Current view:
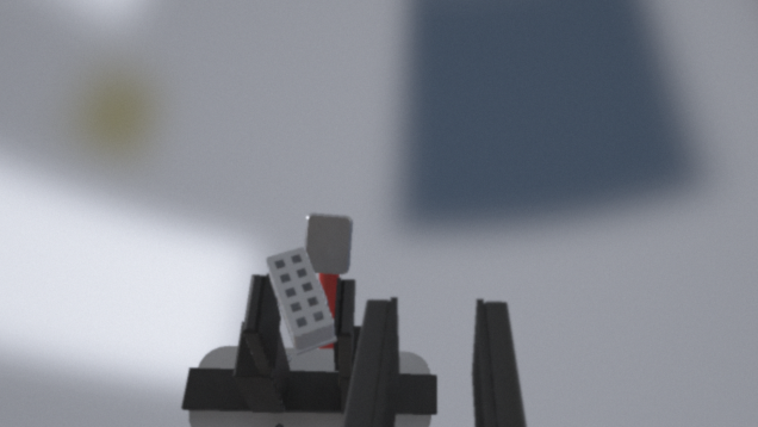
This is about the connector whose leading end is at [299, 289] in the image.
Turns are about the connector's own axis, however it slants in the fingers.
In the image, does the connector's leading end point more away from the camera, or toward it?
Toward
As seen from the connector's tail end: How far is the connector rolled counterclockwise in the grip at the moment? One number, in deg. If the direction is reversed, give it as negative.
-24
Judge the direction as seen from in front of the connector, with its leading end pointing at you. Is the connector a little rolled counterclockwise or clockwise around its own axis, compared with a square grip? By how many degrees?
Counterclockwise, 24°
